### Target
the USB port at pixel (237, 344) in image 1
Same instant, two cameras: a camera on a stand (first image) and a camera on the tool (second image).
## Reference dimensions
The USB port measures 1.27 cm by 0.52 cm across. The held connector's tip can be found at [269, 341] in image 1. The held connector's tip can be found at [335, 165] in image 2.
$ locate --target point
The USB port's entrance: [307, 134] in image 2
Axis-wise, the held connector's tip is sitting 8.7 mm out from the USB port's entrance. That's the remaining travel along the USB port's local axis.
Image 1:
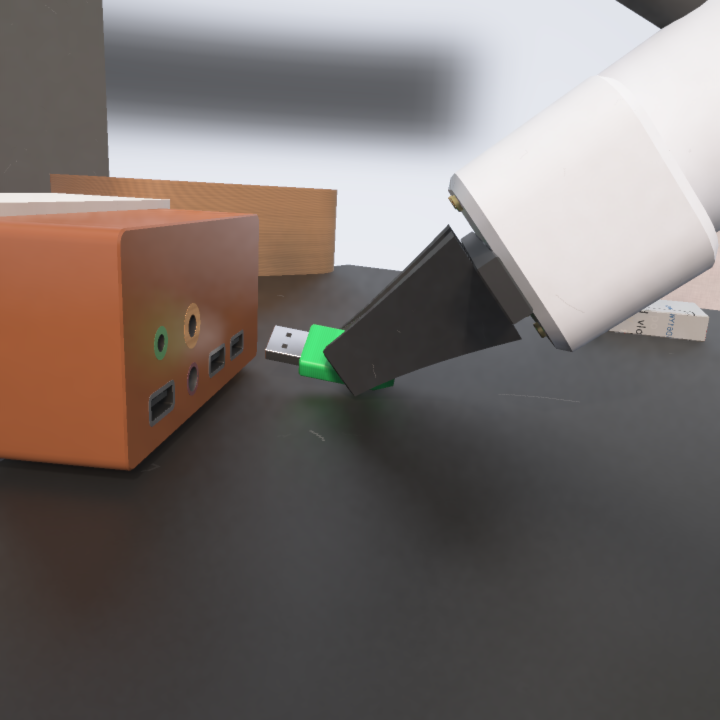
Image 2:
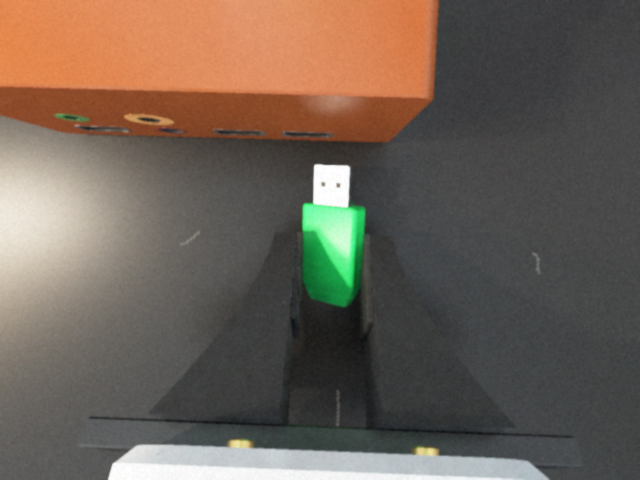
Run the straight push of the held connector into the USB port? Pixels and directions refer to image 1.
Not yet. Tilt the held connector's rear end 7° up in the image, pivoting on its tip. Turn it 32° clockwise, as seen from its rear end. Shift the held connector 2 mm down in the image and 8 mm closer to the camera. Then push it straight in.

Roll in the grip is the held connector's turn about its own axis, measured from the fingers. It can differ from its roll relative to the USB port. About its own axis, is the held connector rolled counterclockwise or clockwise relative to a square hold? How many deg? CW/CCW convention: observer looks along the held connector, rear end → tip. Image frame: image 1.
32° counterclockwise
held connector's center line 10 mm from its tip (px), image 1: [299, 347]
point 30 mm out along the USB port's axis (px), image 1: [329, 352]
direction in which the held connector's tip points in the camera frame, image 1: [-0.98, -0.20, 0.05]
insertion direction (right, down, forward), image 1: [-0.99, -0.08, 0.09]
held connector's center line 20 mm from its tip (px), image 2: [332, 230]
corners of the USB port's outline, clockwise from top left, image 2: [285, 132], [329, 133], [328, 136], [286, 135]
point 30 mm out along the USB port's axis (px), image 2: [304, 235]
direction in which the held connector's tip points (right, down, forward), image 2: [0.03, -0.98, -0.22]
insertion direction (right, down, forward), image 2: [0.03, -1.00, -0.09]
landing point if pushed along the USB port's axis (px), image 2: [336, 135]
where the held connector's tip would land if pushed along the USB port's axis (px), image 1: [244, 339]

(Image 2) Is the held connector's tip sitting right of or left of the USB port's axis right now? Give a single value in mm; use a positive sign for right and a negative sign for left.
8
